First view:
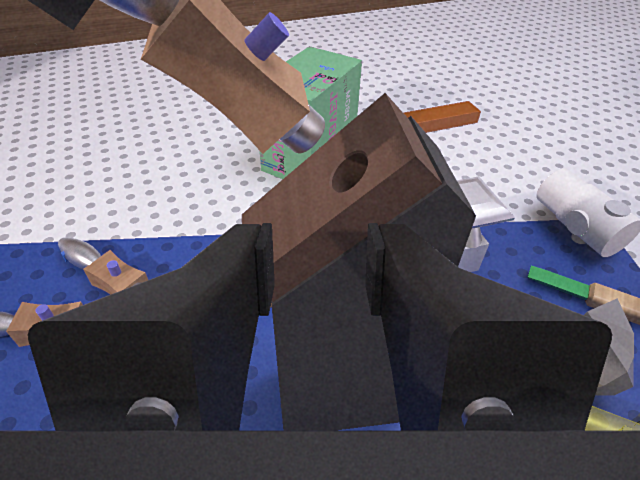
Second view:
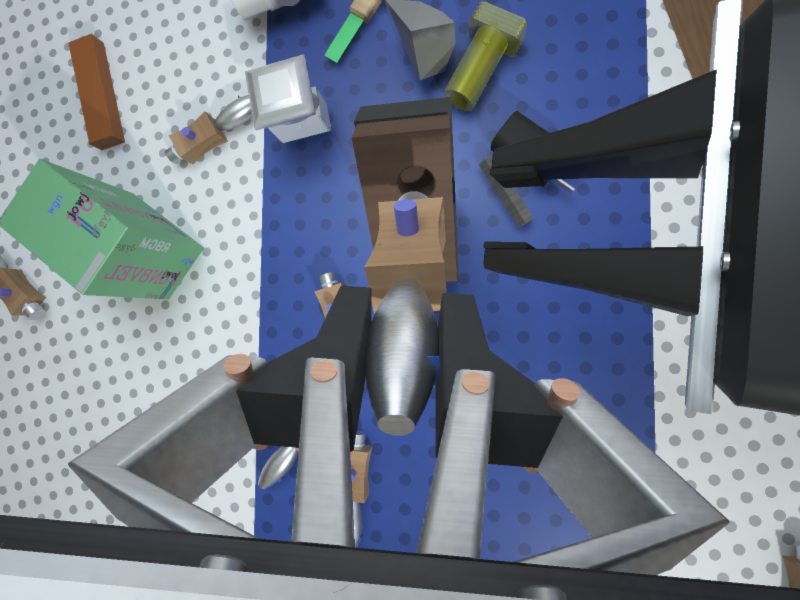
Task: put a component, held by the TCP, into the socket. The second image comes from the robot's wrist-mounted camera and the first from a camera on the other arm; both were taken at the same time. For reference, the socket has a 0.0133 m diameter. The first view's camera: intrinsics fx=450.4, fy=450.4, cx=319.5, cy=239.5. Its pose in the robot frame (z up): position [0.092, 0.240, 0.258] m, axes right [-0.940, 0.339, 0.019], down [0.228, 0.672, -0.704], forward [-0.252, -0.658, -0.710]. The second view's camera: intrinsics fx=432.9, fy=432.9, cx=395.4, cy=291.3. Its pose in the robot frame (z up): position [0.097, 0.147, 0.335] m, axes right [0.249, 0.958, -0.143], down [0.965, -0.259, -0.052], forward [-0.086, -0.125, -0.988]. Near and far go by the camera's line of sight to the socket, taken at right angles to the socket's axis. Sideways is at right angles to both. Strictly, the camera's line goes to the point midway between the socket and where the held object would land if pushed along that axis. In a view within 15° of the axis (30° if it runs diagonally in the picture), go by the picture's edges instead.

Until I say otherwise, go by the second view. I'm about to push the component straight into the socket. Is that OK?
Yes. It's lined up and straight, so slide it straight in.
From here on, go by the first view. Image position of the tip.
(309, 135)
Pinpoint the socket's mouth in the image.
(348, 171)
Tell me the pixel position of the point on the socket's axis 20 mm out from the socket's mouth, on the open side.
(299, 129)
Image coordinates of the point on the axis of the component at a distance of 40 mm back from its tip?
(181, 23)
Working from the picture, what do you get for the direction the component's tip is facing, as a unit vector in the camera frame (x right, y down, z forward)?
[0.66, 0.46, 0.59]
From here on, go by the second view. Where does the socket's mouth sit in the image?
(416, 184)
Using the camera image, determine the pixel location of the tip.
(414, 206)
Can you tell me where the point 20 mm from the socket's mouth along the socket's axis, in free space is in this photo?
(413, 212)
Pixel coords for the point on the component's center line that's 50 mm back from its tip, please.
(405, 307)
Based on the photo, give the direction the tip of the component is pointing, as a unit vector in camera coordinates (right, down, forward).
[0.07, -0.64, 0.76]
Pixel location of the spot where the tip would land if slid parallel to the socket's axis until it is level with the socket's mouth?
(416, 183)
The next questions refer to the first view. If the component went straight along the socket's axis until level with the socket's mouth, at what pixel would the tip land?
(349, 170)
